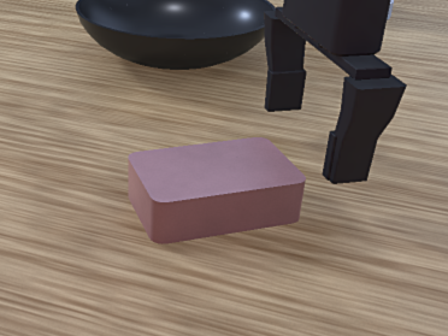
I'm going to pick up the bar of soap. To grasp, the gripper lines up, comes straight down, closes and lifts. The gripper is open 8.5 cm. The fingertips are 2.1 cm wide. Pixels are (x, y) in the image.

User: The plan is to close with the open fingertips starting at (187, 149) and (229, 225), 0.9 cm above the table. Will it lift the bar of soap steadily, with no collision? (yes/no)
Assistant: yes
